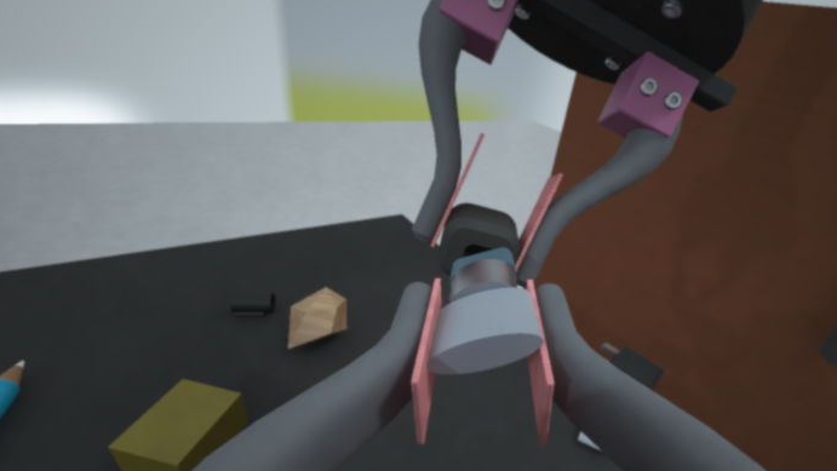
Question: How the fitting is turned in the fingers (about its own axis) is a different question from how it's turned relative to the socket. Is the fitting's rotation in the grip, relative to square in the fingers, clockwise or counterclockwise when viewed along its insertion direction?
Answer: Counterclockwise

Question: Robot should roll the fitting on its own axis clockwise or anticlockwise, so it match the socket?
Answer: clockwise

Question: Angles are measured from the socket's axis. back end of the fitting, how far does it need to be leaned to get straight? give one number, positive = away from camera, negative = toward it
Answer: +6°

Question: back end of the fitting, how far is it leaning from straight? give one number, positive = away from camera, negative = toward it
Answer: -6°

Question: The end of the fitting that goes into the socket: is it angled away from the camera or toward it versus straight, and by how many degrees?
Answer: Away from the camera, 6°
